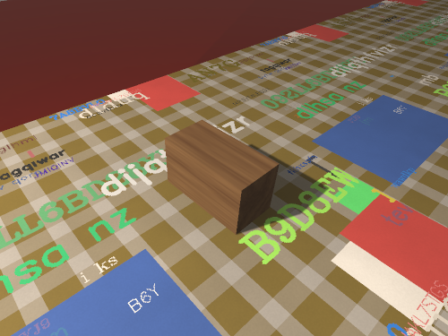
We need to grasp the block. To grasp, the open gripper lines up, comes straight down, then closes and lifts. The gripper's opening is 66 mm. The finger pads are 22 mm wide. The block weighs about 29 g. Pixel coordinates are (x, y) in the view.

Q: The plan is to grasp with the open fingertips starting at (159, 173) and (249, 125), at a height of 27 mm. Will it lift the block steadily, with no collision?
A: Yes
